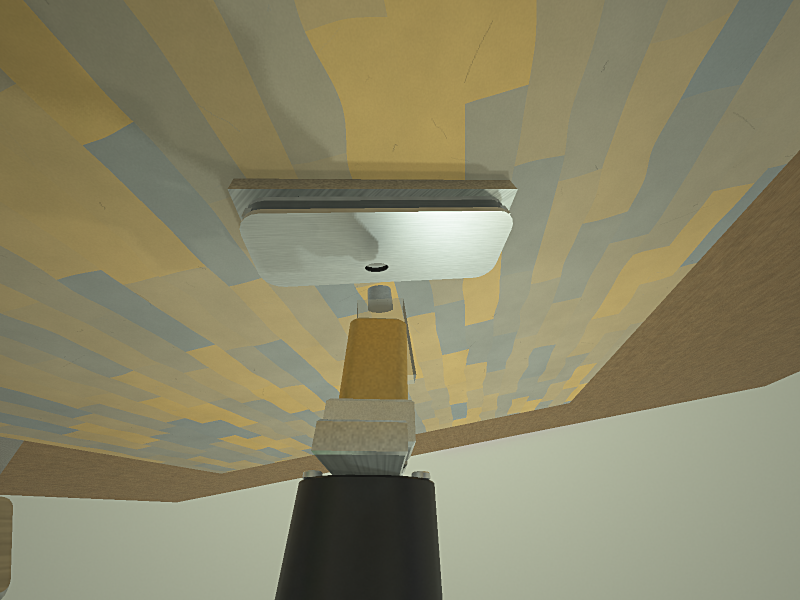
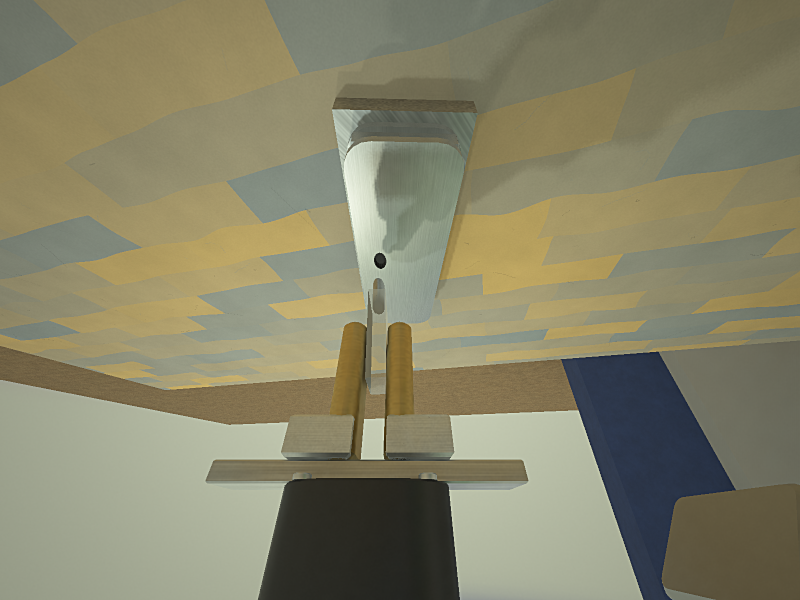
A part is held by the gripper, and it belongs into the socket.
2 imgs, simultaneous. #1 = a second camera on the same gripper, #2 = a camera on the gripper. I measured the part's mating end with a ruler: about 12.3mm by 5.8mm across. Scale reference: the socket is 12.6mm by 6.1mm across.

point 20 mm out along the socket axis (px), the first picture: [379, 293]

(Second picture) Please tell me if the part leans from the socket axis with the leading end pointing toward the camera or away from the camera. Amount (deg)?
2° away

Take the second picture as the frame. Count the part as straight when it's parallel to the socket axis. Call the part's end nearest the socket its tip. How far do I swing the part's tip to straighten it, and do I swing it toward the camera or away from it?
2°, toward the camera
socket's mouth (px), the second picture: [380, 261]
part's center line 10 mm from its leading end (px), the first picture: [380, 303]
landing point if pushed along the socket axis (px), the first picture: [376, 267]
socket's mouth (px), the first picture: [376, 267]
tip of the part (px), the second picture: [378, 285]
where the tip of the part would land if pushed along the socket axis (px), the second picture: [380, 260]
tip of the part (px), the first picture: [379, 288]
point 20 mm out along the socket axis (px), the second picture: [378, 290]

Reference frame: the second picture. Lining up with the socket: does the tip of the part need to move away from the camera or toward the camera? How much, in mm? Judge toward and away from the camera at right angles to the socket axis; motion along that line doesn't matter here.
0.1 mm away

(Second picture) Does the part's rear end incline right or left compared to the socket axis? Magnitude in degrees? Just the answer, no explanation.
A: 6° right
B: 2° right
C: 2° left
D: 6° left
B

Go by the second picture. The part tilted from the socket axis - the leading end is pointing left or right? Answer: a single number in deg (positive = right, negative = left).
-2
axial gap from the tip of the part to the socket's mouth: 16.5 mm
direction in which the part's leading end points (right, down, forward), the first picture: [-0.11, -0.73, 0.68]

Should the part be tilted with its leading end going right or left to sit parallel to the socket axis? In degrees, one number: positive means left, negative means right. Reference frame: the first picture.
1

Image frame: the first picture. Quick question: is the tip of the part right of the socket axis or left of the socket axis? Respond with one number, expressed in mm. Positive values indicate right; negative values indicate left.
-0.1
